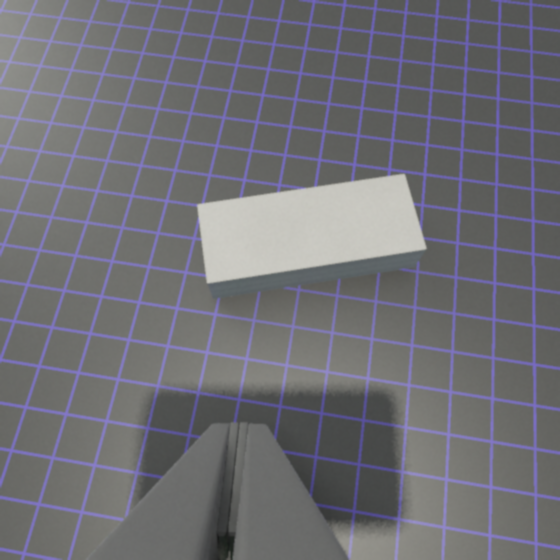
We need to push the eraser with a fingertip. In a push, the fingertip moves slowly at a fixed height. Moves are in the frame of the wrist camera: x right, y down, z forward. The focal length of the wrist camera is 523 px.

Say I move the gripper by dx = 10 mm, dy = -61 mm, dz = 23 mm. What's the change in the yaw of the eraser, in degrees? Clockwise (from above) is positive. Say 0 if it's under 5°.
45

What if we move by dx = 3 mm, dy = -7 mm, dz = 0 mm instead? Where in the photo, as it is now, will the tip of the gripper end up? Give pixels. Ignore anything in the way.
(254, 404)
